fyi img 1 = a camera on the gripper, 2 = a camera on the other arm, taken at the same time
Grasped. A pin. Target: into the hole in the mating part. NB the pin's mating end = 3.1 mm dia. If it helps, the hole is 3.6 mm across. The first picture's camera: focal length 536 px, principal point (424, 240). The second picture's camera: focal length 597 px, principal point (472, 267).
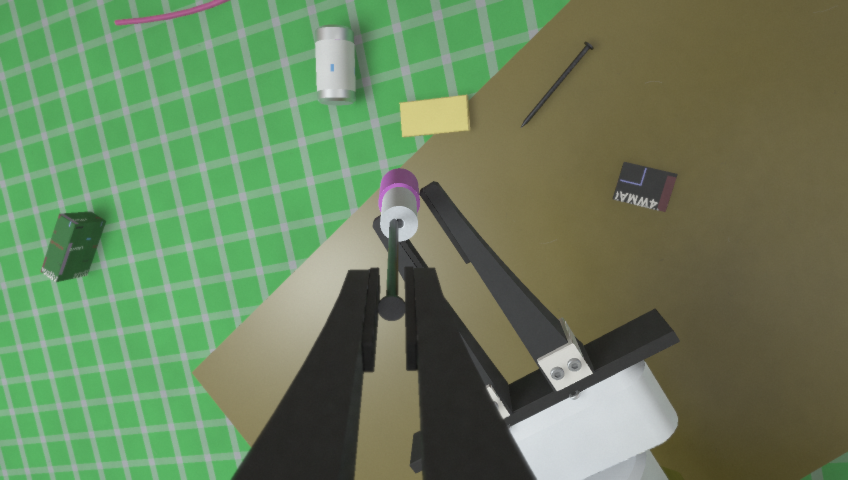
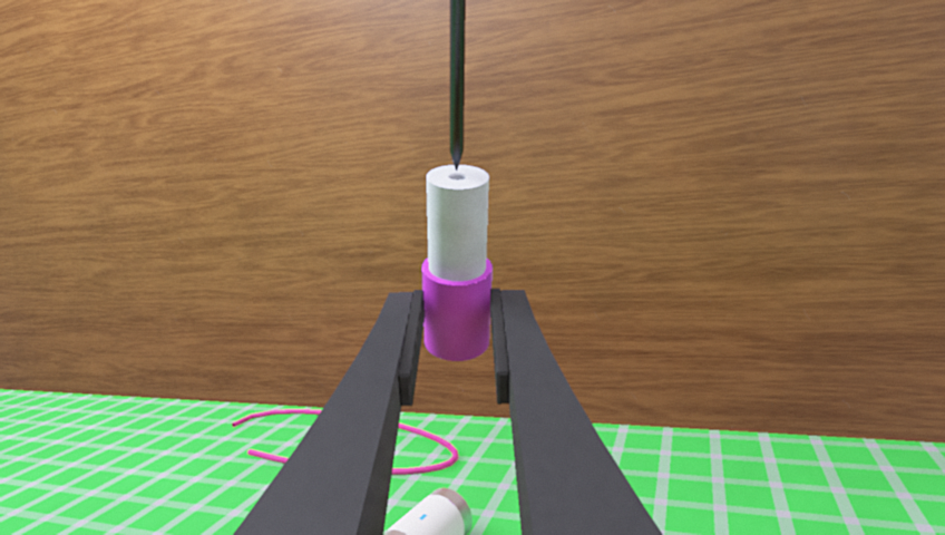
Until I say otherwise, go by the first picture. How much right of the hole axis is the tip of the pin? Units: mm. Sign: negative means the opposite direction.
-1.8
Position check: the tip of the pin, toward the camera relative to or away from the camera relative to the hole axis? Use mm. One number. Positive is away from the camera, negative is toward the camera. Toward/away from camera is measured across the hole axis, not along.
-2.0
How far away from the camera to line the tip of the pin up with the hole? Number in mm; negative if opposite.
2.0
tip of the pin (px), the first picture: (394, 218)
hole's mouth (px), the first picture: (399, 223)
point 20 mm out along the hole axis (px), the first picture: (398, 246)
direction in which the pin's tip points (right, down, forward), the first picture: [-0.04, -0.39, 0.92]
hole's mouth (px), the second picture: (457, 176)
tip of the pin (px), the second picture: (456, 170)
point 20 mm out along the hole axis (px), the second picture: (458, 83)
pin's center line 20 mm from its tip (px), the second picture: (457, 78)
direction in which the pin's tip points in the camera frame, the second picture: [-0.02, 0.86, 0.51]
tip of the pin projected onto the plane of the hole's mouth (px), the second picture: (456, 171)
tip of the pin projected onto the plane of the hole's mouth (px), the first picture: (394, 218)
